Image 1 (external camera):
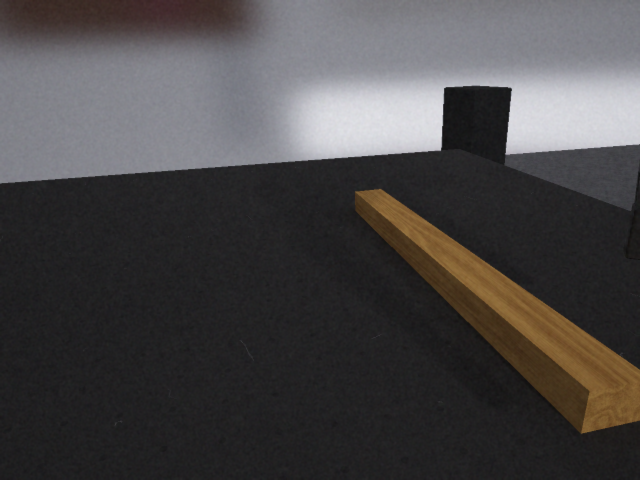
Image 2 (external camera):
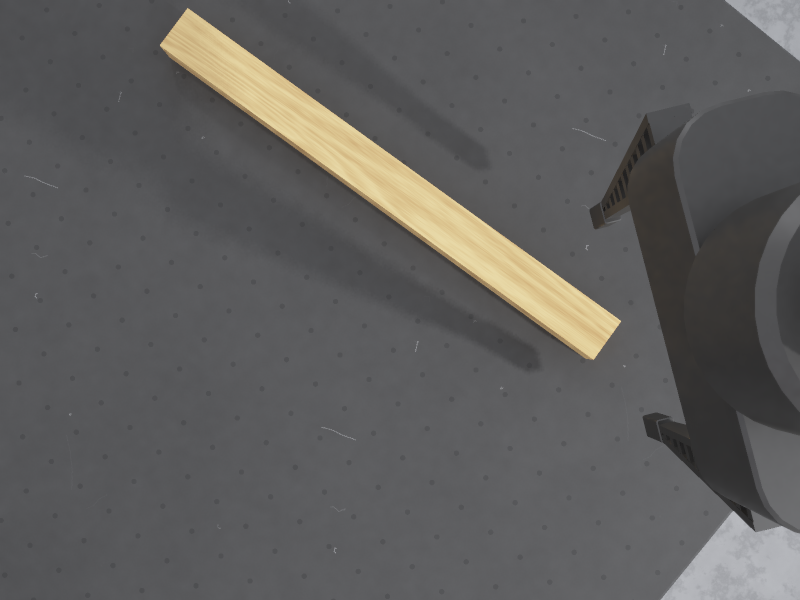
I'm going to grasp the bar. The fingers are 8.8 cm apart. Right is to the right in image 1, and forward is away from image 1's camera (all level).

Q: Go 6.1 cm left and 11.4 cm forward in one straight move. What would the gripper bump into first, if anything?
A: Nothing
